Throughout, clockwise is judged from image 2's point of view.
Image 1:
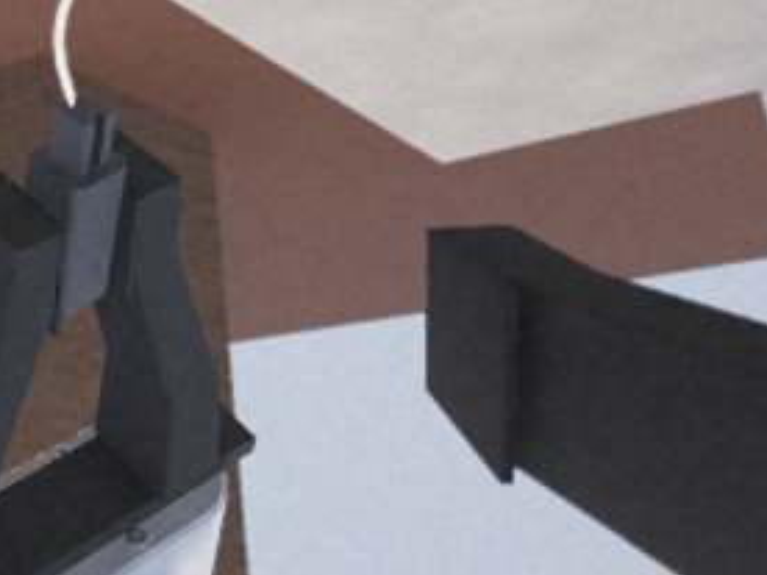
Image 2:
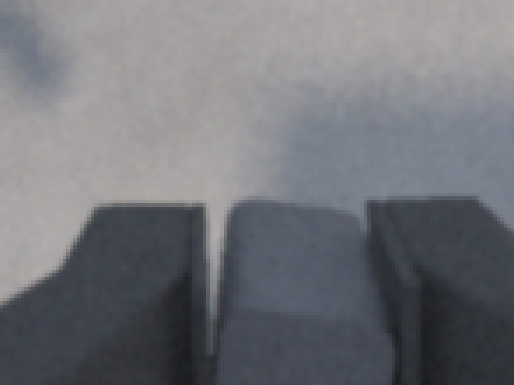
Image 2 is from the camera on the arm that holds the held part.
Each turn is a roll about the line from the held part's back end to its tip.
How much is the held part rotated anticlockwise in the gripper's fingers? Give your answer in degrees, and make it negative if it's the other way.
-8
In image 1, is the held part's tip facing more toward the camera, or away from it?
toward
